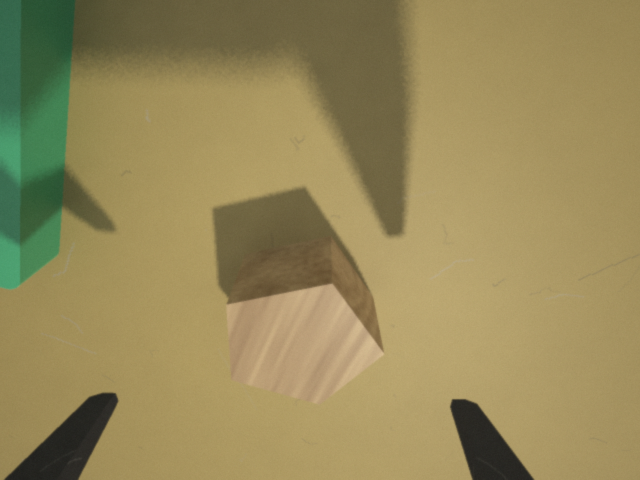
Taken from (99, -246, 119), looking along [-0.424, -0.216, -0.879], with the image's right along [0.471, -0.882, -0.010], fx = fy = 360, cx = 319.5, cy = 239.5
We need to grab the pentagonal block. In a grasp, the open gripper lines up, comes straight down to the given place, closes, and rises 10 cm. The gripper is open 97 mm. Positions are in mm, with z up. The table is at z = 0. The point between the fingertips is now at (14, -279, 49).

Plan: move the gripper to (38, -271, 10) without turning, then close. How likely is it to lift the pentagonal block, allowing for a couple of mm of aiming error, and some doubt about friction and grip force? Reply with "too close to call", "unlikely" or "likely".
too close to call

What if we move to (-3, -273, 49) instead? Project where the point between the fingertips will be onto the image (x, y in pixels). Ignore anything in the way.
(240, 425)

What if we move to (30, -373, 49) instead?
(564, 462)
